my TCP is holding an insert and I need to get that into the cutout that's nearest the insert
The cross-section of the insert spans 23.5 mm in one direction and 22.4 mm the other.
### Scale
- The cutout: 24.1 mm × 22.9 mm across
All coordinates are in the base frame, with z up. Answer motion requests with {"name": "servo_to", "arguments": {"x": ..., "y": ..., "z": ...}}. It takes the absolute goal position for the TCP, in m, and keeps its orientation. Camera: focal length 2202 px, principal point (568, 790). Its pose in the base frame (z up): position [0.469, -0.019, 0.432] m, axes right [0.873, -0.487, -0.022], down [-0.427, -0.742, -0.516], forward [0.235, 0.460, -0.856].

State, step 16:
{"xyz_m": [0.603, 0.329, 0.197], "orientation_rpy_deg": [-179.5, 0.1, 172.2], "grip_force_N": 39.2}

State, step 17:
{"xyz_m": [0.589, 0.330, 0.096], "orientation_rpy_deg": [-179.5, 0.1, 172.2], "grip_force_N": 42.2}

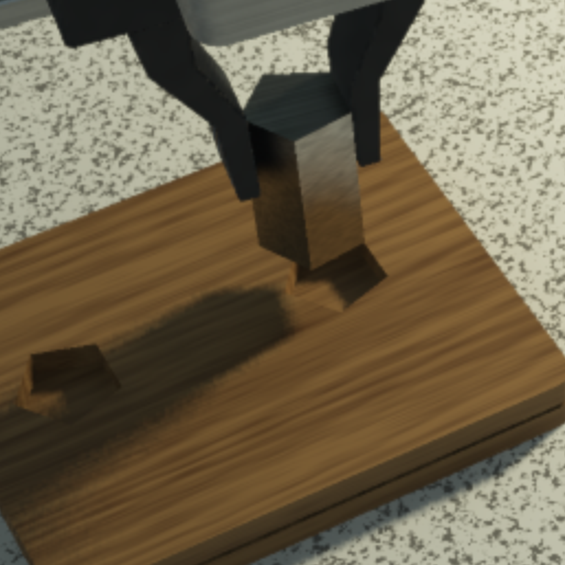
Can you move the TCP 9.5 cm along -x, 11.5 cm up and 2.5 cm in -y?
{"name": "servo_to", "arguments": {"x": 0.494, "y": 0.305, "z": 0.211}}

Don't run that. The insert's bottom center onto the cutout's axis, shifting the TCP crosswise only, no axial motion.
{"name": "servo_to", "arguments": {"x": 0.593, "y": 0.330, "z": 0.096}}

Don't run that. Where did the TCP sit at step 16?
[0.603, 0.329, 0.197]
